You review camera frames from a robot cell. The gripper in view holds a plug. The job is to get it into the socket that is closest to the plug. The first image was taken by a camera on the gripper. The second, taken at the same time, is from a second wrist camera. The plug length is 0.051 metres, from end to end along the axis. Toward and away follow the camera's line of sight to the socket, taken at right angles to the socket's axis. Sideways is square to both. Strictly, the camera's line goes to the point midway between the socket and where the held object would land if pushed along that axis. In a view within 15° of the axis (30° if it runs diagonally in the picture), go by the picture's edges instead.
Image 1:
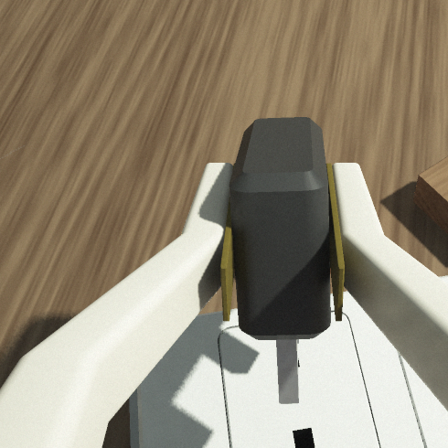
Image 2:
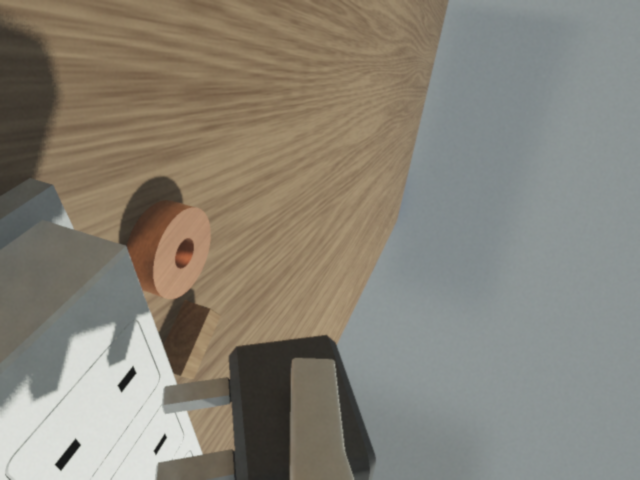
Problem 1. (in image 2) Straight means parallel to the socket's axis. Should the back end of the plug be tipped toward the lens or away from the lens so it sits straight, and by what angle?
Toward the lens, 14°
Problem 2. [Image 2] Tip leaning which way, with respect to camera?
Toward the camera.
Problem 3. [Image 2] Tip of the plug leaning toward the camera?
Yes
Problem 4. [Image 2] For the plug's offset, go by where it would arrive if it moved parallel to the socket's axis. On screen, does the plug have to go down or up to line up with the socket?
Down
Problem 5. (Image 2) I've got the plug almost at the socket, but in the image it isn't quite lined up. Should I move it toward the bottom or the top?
bottom
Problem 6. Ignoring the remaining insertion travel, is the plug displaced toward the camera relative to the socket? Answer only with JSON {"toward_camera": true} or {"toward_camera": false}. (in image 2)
{"toward_camera": true}
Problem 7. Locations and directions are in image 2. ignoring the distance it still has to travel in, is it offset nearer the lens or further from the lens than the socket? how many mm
nearer the lens, 1.1 mm
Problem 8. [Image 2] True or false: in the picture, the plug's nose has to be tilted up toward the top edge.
True
